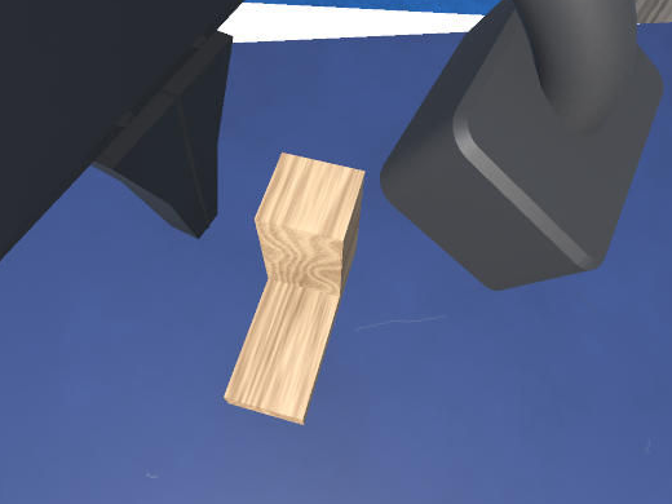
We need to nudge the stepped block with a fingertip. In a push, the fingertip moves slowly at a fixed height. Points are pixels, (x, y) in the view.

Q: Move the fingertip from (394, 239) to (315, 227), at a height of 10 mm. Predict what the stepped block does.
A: It slides, and turns counterclockwise by about 35° (seen from above).
